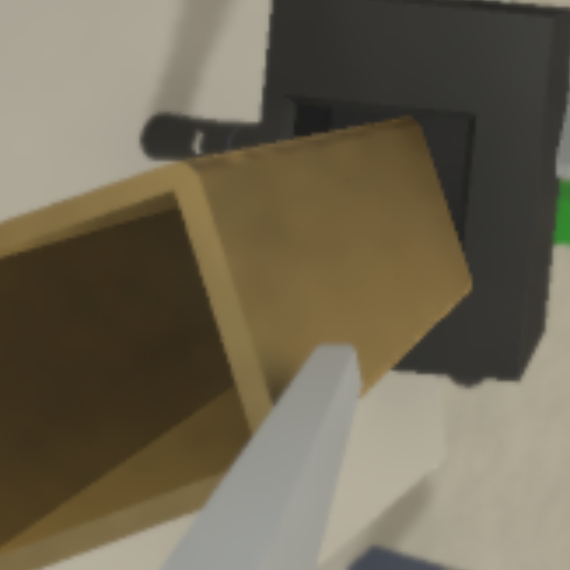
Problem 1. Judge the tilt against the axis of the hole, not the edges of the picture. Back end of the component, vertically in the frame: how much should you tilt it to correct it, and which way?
5.1°, down
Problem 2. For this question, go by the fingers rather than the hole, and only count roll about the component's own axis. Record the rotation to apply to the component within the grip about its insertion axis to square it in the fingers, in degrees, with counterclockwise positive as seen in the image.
-18.9°
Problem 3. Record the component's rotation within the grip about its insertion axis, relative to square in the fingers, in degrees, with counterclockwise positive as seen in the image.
+18.9°
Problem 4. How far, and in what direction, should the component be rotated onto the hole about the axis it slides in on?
25.0 degrees clockwise
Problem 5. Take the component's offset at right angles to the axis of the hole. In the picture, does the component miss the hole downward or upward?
It misses downward in the picture.
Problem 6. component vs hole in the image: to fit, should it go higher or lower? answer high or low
high
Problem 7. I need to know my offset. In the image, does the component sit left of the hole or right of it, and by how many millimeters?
Right of it, 3.8 mm
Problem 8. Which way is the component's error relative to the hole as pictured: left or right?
Right
